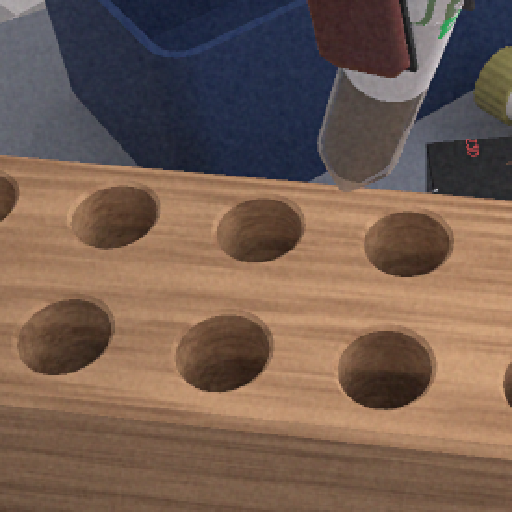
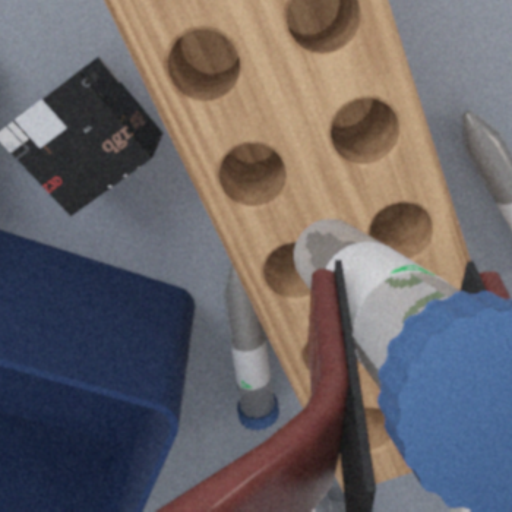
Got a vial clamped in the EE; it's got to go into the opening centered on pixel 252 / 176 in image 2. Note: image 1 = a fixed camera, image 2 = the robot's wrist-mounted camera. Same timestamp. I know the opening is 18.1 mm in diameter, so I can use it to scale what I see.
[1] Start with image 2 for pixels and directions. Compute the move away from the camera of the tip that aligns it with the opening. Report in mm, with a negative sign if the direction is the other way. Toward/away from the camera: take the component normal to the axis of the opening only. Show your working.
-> Image 2: tip at x=316, y=242, opening at x=252, y=176
Image 1: tip at x=346, y=183, opening at x=406, y=240
Let g be the gap along the axis, d the offset away from image 2's camera, and s the offset to the right in image 2
s ≈ 13.0 mm
In image 2 it looks 15.2 mm out along the axis: 0.38 g + 0.92 d - 0.11 s = 15.2
In image 1 it looks 10.8 mm out along the axis: 0.65 g + 0.29 d - 0.7 s = 10.8
Solving: g = 27.6 mm, d = 6.7 mm
Answer: -6.7
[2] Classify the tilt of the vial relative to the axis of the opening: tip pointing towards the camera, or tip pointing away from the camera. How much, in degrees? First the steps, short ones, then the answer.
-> Tip at x=316, y=242
50 mm back along its center line: x=390, y=311
If it were straight, that would be at x=359, y=415
The difference has a component of 85.5 px towards the camera
At about 5.87 px/mm, that's 85.5 / 5.87 = 14.6 mm
Its tail end leans asin(14.6 / 50) = 17° that way, so its tip points away from the camera
Answer: 17° away
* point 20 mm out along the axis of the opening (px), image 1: x=405, y=175
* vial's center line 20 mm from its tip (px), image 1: x=366, y=126
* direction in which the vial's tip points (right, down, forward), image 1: [-0.23, 0.49, 0.84]
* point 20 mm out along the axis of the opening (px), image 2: x=253, y=209
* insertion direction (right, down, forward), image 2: [-0.03, -0.34, 0.94]
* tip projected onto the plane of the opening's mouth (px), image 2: x=304, y=192
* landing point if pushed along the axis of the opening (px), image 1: x=353, y=277
